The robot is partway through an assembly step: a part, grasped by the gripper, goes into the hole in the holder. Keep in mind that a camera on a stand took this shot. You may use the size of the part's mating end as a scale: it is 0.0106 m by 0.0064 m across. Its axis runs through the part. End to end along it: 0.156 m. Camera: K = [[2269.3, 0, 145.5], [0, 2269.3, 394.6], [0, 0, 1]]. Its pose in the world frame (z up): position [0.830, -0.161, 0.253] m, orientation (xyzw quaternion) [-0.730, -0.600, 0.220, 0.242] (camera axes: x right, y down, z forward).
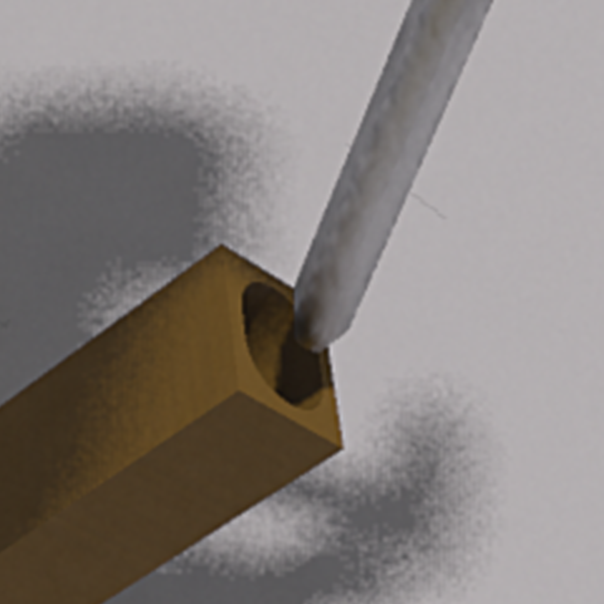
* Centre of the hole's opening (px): [282, 345]
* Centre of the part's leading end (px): [310, 332]
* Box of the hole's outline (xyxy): [241, 282, 323, 410]
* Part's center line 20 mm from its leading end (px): [370, 190]
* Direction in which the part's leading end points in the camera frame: [-0.27, 0.73, 0.63]
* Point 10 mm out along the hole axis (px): [349, 299]
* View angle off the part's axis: 54°
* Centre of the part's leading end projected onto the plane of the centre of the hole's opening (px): [295, 342]
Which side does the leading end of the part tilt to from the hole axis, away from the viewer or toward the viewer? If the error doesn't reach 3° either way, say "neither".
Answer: Away
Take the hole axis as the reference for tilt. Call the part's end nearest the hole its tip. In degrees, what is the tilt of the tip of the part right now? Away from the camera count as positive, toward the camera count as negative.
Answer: +13°
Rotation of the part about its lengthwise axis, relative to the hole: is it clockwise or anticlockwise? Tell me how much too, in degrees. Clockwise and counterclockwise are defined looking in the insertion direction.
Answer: Clockwise, 12°
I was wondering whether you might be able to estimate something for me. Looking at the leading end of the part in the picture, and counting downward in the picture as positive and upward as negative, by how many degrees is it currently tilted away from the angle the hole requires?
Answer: +26°
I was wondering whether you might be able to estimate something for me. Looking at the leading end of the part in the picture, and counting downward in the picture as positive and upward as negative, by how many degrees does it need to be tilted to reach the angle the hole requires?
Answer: -26°
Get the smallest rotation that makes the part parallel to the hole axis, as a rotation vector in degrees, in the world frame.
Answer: [-26, 10, -7]
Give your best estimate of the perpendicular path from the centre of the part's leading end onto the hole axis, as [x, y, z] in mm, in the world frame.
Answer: [1.4, -1.8, 1.7]
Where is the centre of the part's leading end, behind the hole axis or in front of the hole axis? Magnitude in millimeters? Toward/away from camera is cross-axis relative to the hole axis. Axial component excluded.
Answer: Behind, 2.8 mm
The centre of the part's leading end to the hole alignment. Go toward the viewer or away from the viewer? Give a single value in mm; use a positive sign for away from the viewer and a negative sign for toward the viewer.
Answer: -2.8
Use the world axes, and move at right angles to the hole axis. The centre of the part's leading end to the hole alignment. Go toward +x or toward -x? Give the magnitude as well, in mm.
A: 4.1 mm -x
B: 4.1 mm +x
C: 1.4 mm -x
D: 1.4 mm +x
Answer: D
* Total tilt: 29°
